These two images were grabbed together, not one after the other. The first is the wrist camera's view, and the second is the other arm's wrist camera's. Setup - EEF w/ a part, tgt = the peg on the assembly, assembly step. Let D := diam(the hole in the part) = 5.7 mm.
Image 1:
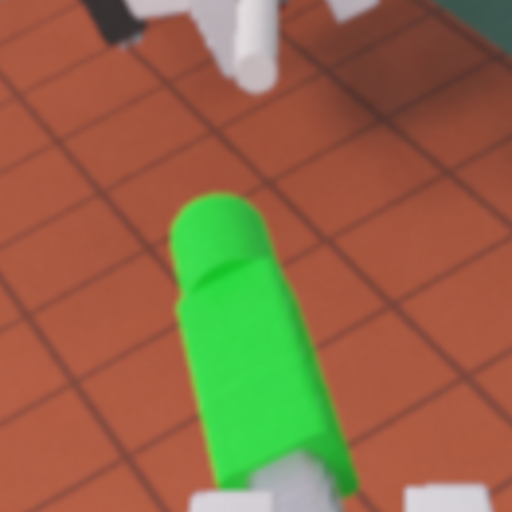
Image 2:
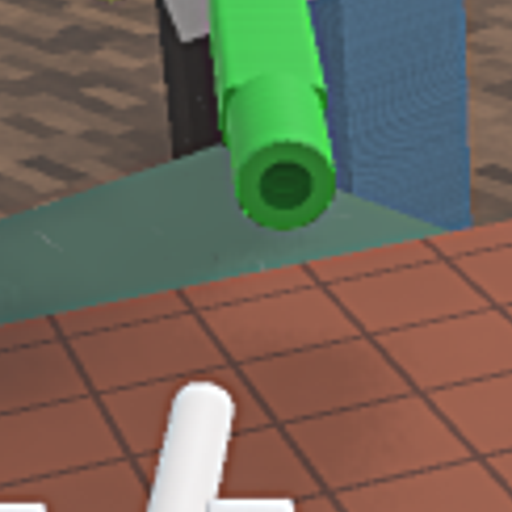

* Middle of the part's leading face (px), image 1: (219, 238)
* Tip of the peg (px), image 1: (255, 72)
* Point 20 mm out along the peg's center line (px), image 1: (252, 140)
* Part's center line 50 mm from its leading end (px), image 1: (286, 475)
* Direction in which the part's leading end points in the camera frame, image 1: [-0.23, -0.57, 0.79]
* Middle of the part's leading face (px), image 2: (285, 186)
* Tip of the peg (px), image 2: (203, 408)
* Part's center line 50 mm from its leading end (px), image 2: (255, 2)
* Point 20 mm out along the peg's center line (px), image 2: (228, 292)
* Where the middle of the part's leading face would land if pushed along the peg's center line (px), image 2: (243, 409)
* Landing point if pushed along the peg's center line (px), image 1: (230, 81)

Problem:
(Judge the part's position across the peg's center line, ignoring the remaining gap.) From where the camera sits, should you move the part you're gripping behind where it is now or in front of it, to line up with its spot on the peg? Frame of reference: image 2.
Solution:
Behind

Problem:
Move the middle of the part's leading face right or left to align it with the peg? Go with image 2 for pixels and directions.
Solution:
Left

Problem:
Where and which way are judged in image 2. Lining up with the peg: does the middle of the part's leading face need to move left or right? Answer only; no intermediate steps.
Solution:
Left

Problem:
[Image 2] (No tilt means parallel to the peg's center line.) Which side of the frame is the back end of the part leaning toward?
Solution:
Left

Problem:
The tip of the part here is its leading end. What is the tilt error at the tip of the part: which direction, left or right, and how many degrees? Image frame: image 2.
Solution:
Right, 9°

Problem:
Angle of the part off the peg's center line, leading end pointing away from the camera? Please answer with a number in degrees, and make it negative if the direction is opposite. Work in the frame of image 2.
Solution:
-2

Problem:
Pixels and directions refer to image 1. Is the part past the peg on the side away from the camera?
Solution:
Yes

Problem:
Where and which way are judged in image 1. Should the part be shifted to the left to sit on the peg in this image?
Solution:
No

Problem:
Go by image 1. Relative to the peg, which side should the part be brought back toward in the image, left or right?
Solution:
Right
